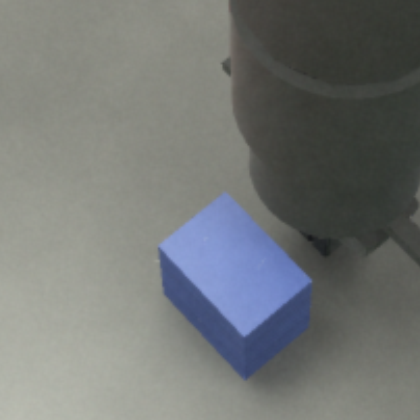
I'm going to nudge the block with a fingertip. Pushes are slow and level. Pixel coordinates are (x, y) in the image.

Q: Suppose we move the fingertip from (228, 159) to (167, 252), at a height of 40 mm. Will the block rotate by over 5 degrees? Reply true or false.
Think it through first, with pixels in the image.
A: In the image, it goes mostly down.
The center of mass is at (235, 287). Projected to the push's height, it's at (234, 269).
The push's line passes left of the center of mass.
Pushing down, left of the center of mass, turns it counterclockwise.
Answer: true
